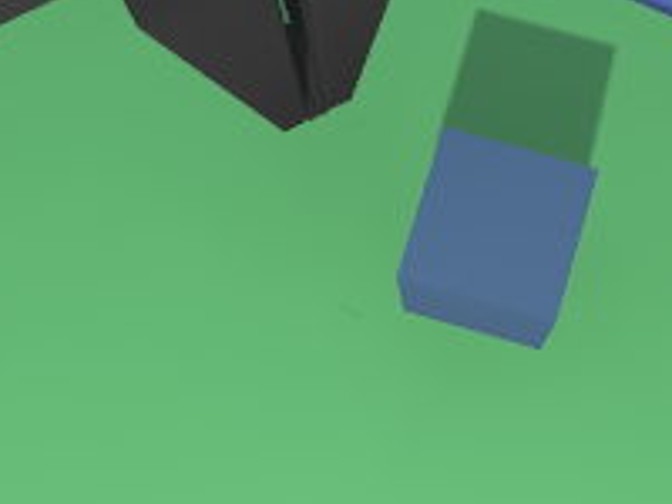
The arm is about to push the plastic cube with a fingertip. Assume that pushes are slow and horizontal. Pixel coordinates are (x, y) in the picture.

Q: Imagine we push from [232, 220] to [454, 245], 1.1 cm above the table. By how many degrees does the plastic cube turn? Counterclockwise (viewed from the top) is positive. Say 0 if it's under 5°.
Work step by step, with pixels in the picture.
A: In the picture, it goes mostly right.
The center of mass is at [494, 244]. Projected to the push's height, it's at [493, 249].
The push's line passes through the center of mass.
Pushing right, through the center of mass, slides it with almost no turn.
Answer: 0
